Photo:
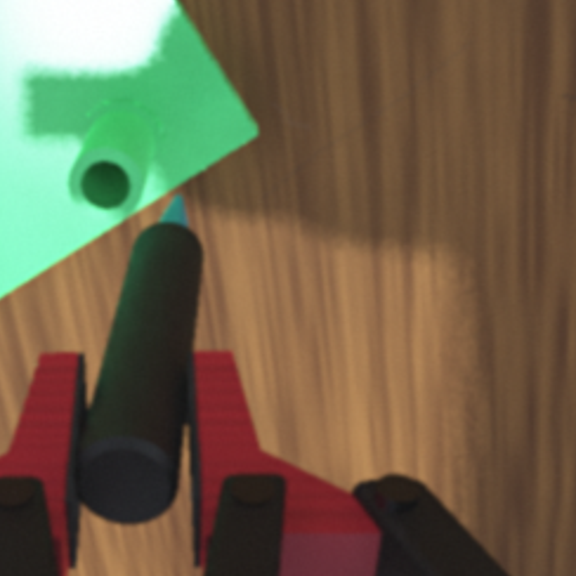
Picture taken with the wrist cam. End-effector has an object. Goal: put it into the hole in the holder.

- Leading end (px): [178, 199]
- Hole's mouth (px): [105, 185]
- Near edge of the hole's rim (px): [111, 161]
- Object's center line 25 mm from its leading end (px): [169, 248]
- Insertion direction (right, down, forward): [0.08, -0.48, 0.87]
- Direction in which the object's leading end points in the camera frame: [0.09, -0.49, 0.86]
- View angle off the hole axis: 19.1 degrees
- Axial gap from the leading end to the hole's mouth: 0 mm
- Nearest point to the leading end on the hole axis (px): [105, 185]
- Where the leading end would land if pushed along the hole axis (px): [178, 198]
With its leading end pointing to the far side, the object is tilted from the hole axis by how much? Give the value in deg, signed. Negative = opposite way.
-1.1
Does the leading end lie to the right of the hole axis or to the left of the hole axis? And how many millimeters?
14 mm right
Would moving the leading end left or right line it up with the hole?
Left
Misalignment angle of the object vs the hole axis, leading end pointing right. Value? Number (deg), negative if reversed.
0.2
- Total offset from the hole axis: 14 mm
